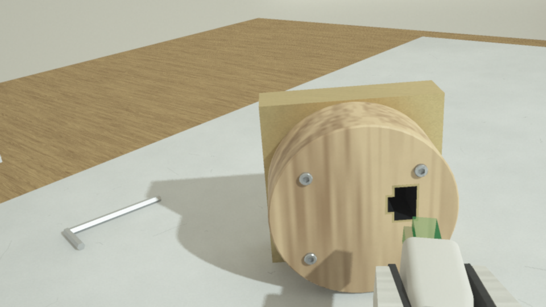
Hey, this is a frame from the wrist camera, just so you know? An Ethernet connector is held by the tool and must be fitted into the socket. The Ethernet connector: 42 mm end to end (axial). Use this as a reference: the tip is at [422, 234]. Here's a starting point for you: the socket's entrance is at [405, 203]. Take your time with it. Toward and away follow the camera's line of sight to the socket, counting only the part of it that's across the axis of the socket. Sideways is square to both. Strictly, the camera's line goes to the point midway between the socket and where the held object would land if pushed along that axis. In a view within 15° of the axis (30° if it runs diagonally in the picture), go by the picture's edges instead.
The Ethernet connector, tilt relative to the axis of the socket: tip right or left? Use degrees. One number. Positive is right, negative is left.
8.2

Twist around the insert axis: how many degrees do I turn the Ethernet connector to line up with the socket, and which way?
4.4°, counterclockwise

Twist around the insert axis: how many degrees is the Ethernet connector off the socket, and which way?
4.4°, clockwise
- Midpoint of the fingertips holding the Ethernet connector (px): [426, 278]
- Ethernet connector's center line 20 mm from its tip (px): [429, 275]
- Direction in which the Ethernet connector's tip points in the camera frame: [0.15, -0.39, 0.91]
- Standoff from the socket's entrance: 21.2 mm
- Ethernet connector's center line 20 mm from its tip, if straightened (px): [442, 275]
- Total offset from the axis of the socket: 1.2 mm
